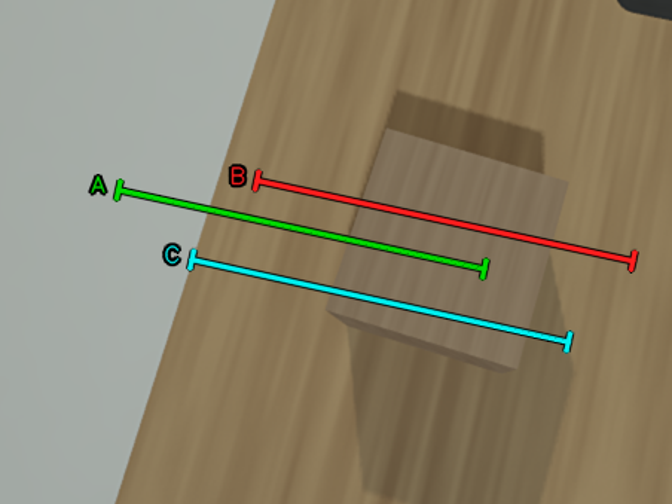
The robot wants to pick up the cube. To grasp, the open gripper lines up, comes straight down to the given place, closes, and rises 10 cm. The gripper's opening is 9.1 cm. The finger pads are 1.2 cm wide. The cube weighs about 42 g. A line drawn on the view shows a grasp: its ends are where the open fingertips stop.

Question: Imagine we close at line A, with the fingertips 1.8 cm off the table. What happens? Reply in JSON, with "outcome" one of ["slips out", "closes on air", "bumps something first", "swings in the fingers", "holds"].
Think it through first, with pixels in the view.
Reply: Open fingertips: (118, 190) and (484, 269)
Way in: a finger hits the cube at (489, 285).
Answer: {"outcome": "bumps something first"}
